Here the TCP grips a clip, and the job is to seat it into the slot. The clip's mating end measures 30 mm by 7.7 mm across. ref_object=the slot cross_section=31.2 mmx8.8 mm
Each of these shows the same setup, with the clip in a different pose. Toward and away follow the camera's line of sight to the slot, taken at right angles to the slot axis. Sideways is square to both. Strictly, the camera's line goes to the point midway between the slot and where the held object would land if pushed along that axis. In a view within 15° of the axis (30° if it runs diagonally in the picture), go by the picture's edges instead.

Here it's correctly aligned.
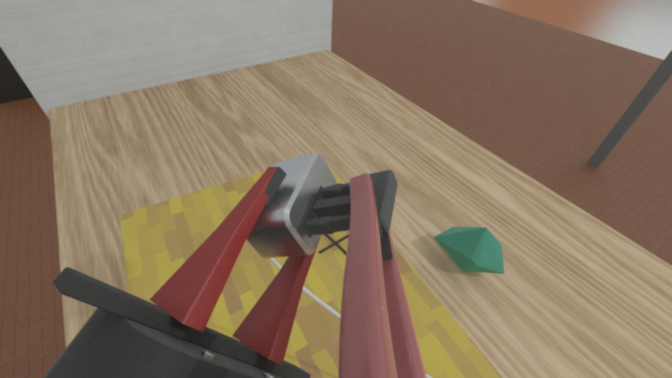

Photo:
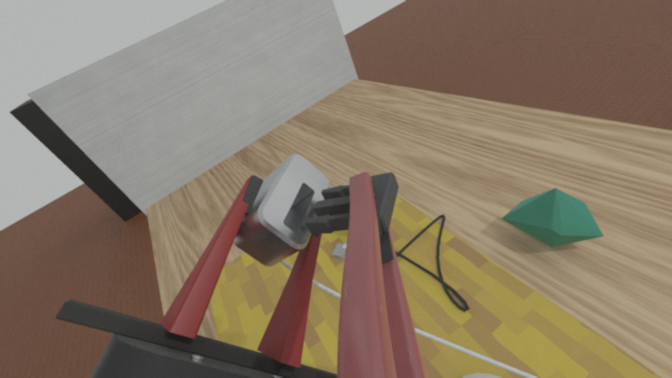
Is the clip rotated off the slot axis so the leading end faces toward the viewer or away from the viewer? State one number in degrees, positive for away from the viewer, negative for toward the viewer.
-9
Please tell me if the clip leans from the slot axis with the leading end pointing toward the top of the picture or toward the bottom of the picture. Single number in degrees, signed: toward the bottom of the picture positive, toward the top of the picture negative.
-21
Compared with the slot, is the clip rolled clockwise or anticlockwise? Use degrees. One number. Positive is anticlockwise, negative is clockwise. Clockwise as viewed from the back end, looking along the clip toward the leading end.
-5
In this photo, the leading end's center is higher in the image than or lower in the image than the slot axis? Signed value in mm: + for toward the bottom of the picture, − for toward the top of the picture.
+7
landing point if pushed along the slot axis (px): [312, 214]
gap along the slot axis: 4 mm

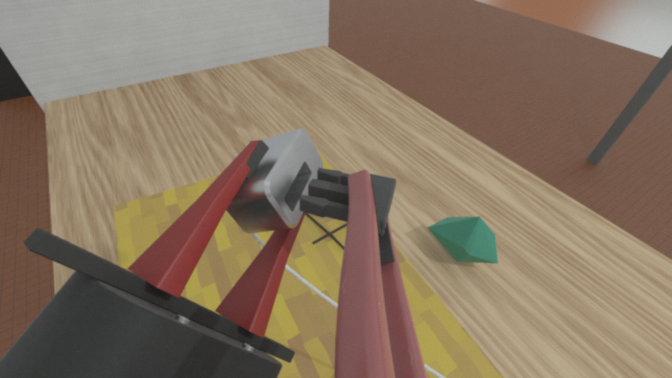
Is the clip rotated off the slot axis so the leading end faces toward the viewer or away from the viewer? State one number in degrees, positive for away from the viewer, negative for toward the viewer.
-14
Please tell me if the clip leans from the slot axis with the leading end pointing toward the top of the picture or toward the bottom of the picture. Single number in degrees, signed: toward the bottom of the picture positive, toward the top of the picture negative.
-23
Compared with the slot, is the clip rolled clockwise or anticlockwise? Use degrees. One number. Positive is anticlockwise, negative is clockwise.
-7
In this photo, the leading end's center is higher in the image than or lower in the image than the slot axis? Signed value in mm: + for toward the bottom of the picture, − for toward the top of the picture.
+3
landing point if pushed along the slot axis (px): [295, 190]
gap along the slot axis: 8 mm

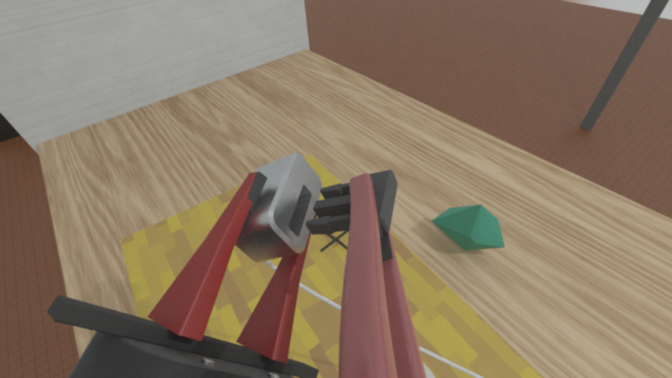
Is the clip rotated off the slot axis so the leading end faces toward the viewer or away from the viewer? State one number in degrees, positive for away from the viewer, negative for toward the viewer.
0
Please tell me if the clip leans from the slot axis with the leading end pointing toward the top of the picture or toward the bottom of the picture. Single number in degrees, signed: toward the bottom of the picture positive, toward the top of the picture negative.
-7
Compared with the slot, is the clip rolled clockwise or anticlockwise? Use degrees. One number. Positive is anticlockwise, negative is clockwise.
-4
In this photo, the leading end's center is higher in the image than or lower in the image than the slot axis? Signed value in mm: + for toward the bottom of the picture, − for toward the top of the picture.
+3
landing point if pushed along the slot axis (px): [303, 214]
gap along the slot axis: 8 mm
